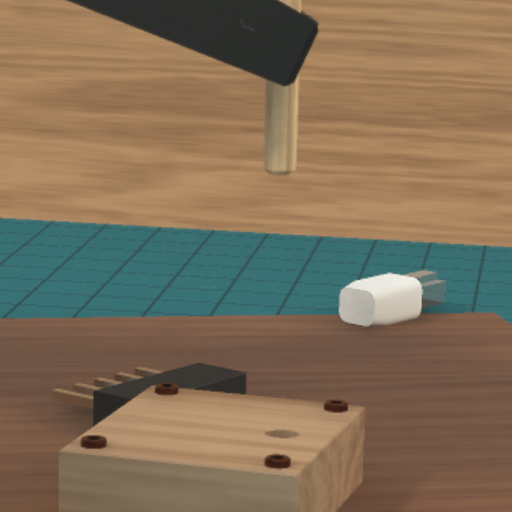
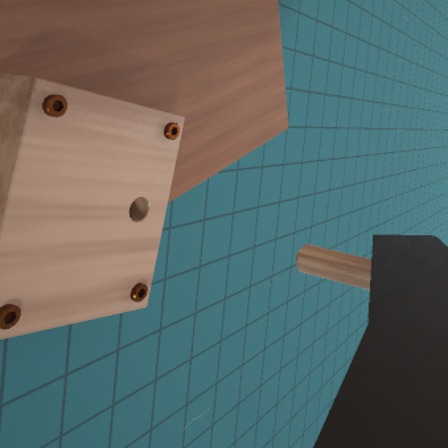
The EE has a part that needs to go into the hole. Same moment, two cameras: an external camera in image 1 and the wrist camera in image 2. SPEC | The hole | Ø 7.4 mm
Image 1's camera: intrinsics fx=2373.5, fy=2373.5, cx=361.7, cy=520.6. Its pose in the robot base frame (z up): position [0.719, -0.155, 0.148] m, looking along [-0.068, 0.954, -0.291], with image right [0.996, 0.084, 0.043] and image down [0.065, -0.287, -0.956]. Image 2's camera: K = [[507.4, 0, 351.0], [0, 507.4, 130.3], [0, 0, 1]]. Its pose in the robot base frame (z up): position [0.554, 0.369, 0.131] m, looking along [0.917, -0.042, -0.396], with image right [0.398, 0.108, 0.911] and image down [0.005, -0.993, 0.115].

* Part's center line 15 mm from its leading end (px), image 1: (281, 100)
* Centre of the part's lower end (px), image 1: (279, 173)
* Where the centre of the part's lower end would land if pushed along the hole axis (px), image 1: (270, 434)
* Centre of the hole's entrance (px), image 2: (139, 209)
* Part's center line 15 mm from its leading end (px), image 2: (356, 270)
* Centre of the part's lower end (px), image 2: (300, 257)
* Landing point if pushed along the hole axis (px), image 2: (133, 215)
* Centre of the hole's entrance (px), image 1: (282, 433)
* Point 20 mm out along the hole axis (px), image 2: (193, 222)

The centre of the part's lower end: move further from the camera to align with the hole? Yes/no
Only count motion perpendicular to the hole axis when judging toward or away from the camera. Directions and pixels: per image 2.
Yes

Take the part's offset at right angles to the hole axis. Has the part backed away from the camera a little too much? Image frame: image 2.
No
